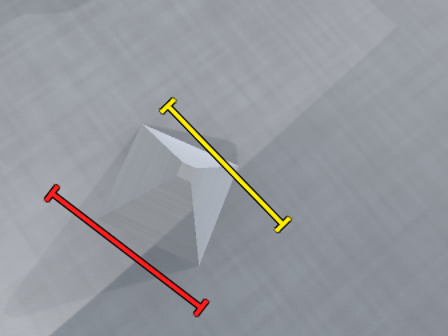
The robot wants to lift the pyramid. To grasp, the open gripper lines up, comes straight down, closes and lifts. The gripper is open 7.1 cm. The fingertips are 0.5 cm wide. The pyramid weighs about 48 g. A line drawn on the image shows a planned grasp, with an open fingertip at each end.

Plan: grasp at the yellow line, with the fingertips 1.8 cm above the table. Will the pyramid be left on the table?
Yes.
